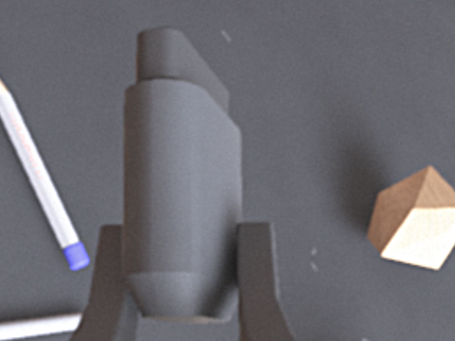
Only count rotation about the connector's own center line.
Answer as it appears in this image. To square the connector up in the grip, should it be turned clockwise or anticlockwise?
clockwise
